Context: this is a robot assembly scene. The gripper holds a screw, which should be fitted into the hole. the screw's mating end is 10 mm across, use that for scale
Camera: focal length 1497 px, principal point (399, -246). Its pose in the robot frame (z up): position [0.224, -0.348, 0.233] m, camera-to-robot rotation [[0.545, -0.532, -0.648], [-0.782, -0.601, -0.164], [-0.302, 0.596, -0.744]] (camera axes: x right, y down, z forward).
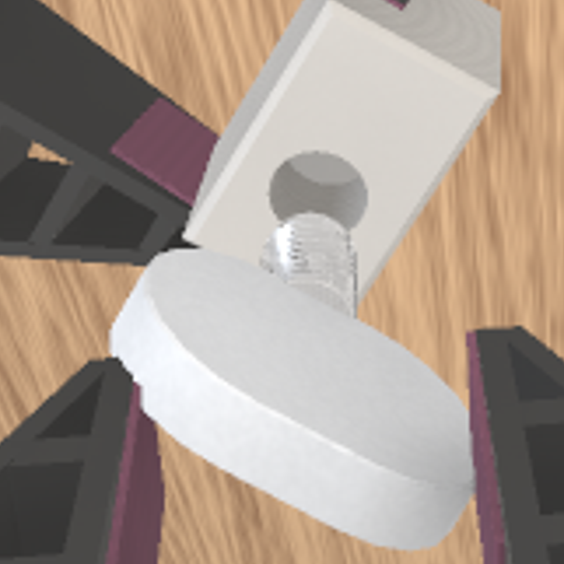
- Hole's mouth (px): (318, 195)
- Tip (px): (309, 256)
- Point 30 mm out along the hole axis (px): (279, 376)
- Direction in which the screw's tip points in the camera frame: [-0.03, -0.09, 1.00]
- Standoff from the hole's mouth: 11.4 mm
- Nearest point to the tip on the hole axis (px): (305, 256)
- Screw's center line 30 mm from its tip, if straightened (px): (265, 465)
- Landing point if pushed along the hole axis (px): (322, 195)

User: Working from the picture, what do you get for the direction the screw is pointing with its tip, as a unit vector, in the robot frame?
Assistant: [-0.62, -0.09, -0.78]

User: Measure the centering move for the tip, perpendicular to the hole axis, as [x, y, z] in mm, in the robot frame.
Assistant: [-0.3, 0.4, 0.1]

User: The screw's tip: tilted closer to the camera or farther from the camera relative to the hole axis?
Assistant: Farther

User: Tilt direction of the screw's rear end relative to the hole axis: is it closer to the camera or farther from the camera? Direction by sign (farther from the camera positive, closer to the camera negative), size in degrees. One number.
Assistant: -11.7

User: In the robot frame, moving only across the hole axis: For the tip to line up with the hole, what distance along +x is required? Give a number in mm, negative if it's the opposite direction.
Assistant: -0.3

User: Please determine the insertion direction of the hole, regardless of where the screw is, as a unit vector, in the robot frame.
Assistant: [-0.44, -0.05, -0.90]
